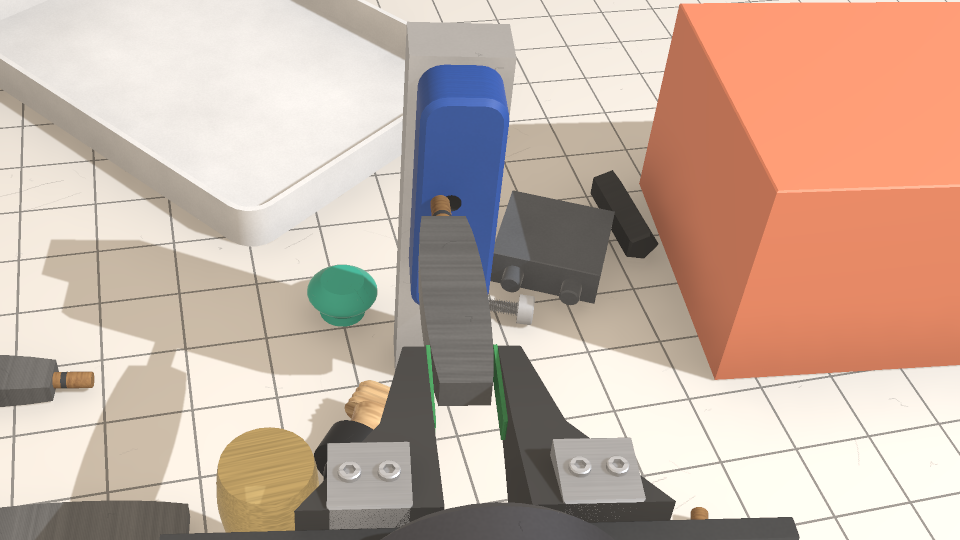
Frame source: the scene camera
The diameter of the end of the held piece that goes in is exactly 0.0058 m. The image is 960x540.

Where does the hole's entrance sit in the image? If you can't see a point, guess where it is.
(451, 203)
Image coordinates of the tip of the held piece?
(439, 202)
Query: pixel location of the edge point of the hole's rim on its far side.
(451, 211)
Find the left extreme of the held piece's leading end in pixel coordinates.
(430, 203)
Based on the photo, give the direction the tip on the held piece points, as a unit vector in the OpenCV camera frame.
[-0.10, -0.58, 0.81]
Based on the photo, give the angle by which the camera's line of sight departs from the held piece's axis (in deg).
32 deg
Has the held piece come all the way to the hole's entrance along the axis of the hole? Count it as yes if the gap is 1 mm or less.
yes
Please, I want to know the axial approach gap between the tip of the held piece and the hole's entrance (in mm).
0.9 mm
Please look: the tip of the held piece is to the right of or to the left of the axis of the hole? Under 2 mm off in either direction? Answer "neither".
left
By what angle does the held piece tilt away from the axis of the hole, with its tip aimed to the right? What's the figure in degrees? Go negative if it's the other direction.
-1
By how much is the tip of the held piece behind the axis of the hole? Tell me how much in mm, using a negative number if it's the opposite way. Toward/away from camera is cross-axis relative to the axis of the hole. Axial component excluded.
-1.4
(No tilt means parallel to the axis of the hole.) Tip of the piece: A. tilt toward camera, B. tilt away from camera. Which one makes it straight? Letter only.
A
